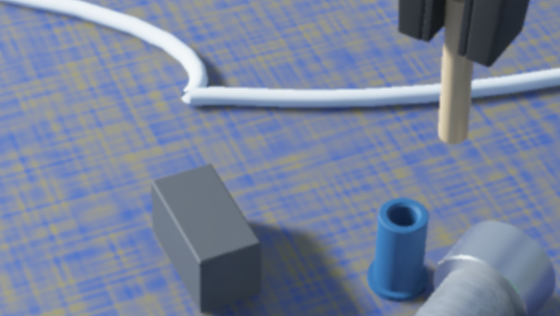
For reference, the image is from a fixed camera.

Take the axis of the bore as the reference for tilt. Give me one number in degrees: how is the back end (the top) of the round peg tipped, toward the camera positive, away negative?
+7°
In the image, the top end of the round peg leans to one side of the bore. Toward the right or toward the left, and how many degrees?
Toward the left, 2°
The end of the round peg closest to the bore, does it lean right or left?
It leans right.
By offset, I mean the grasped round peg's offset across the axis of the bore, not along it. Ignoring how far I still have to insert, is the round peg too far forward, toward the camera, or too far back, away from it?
It's too far back.
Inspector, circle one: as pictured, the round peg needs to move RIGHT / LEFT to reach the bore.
Left
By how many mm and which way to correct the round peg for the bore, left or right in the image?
12.8 mm left
